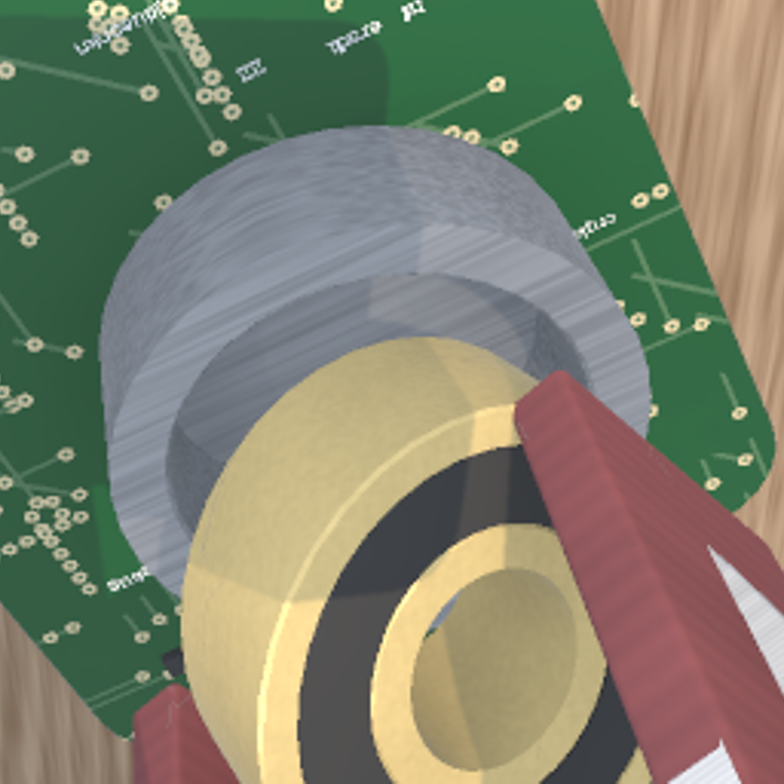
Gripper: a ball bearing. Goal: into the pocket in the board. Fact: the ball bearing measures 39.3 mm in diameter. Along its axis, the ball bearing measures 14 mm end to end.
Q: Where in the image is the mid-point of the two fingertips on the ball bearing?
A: (441, 630)
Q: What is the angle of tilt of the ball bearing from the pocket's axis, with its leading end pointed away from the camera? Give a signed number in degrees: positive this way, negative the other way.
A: 14.7
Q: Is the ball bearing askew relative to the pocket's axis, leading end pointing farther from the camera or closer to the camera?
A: Farther
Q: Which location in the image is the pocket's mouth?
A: (383, 450)
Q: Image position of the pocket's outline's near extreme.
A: (333, 290)
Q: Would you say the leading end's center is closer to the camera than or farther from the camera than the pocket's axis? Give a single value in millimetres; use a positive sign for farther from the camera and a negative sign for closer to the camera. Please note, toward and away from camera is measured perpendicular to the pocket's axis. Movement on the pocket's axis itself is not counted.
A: 0.4
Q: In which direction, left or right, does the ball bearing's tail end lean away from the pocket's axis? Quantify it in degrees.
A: Right, 21.5°
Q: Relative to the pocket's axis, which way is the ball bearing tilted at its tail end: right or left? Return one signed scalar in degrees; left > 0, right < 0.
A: -21.5
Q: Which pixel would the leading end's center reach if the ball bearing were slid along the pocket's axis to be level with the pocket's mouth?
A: (361, 460)
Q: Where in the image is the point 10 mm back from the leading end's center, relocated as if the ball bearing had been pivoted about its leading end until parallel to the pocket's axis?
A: (429, 683)
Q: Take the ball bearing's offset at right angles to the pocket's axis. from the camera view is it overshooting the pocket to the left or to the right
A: to the left
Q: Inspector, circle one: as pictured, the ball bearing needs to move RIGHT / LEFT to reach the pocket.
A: Right
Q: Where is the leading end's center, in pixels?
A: (394, 569)
